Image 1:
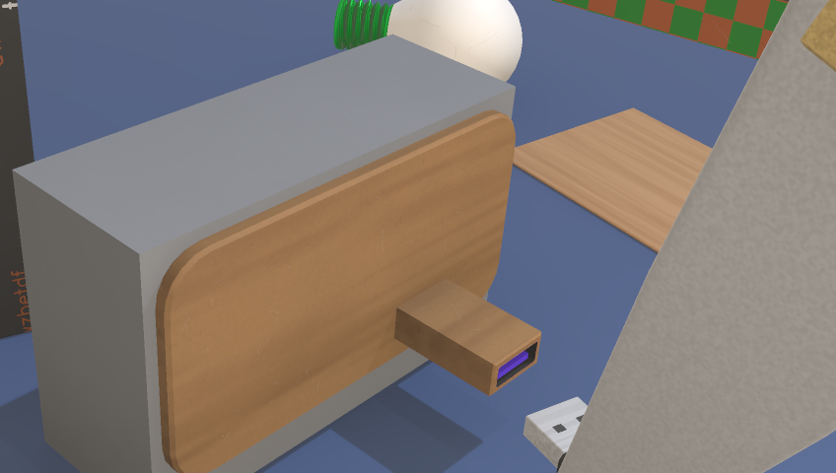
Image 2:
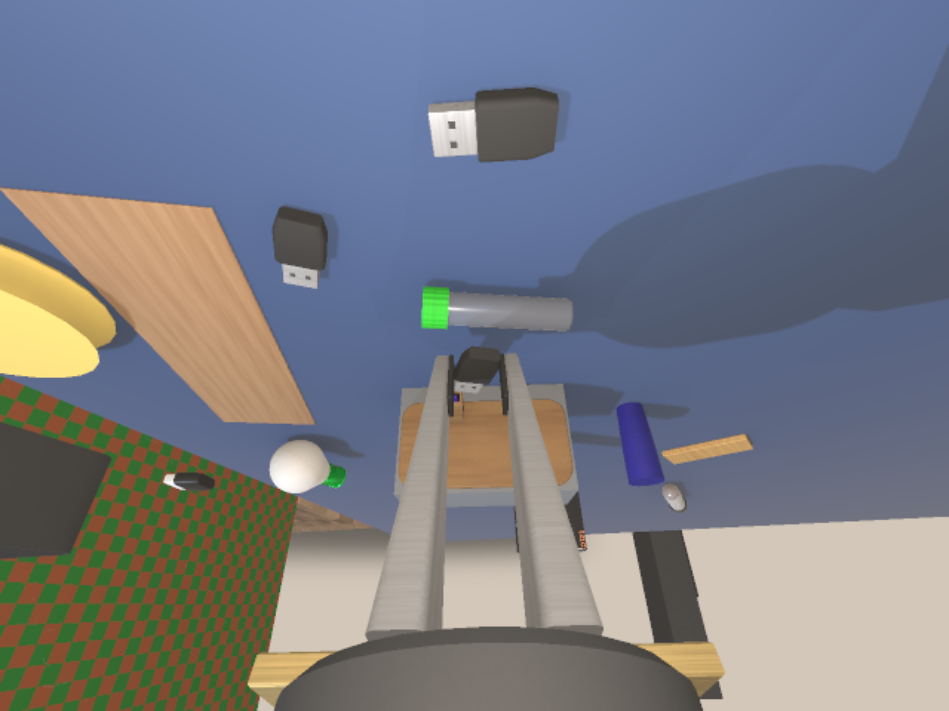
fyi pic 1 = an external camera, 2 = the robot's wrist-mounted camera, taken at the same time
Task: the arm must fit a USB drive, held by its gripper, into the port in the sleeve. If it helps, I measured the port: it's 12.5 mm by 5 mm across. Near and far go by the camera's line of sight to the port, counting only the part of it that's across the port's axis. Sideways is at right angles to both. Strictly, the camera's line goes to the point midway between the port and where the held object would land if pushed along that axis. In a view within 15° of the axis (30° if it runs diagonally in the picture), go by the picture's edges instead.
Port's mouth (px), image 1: [517, 364]
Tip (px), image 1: [550, 414]
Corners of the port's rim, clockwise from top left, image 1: [498, 368], [537, 340], [534, 360], [495, 388]
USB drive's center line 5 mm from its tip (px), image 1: [567, 431]
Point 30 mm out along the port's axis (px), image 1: [647, 440]
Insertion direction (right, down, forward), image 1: [-0.75, -0.40, 0.53]
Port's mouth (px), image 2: [447, 397]
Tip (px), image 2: [465, 388]
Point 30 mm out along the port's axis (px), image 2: [442, 368]
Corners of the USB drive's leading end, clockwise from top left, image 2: [452, 382], [477, 385], [477, 393], [452, 391]
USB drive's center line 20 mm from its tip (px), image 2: [476, 368]
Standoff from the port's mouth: 14.7 mm
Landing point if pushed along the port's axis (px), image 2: [466, 401]
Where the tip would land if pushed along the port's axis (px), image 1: [487, 376]
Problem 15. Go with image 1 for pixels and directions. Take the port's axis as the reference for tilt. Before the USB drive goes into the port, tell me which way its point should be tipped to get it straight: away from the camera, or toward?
Toward
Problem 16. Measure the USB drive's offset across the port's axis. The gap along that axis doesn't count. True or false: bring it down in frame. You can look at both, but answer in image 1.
False
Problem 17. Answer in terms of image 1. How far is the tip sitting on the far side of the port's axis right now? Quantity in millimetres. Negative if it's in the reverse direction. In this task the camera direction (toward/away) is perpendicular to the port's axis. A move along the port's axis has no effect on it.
-8.7
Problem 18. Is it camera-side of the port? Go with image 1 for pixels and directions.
Yes.
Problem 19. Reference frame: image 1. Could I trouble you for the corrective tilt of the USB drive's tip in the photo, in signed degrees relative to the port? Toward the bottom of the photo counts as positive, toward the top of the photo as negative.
+10.5°
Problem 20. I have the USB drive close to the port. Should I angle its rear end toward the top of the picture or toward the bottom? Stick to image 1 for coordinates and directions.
Top
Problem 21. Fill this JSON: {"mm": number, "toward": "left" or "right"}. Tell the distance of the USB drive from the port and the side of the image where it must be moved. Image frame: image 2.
{"mm": 9.4, "toward": "left"}
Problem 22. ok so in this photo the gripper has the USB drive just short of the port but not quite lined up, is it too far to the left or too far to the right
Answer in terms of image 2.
too far to the right
